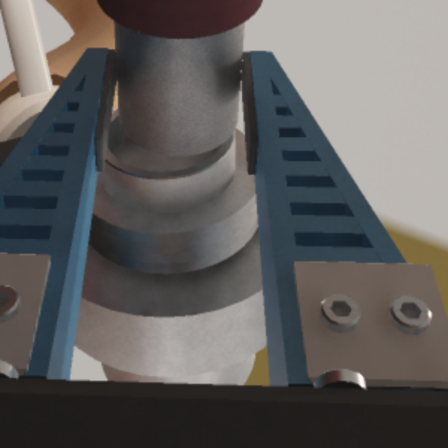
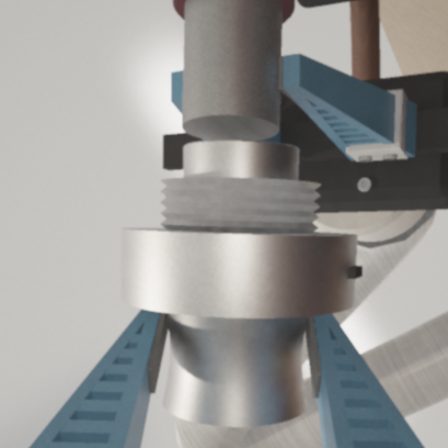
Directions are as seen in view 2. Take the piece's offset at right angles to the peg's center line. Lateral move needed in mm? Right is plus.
-2.8 mm
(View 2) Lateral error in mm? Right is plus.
2.8 mm
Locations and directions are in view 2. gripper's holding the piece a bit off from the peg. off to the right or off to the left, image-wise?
to the right
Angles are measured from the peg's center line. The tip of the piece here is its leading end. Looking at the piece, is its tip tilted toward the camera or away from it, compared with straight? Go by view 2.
toward
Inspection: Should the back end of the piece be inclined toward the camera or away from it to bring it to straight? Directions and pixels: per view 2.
The back end should be inclined 7.0° toward the camera.
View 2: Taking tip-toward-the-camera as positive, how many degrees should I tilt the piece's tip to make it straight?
-7.0 degrees
